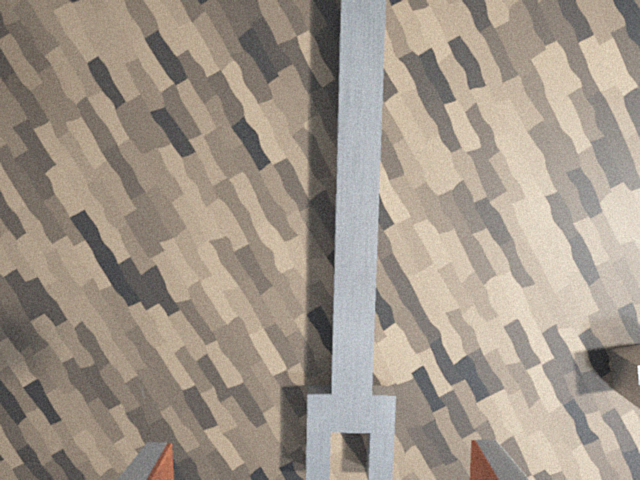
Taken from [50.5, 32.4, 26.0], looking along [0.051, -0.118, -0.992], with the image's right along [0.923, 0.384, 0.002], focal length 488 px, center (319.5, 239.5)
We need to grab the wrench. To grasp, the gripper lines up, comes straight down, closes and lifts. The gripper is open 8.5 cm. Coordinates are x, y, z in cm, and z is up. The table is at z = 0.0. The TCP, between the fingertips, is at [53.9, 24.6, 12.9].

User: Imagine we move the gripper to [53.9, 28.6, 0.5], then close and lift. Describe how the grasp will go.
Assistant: It's held firmly, and lifts cleanly.

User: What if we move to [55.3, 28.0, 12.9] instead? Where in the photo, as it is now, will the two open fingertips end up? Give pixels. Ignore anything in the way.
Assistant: [263, 388] and [566, 386]
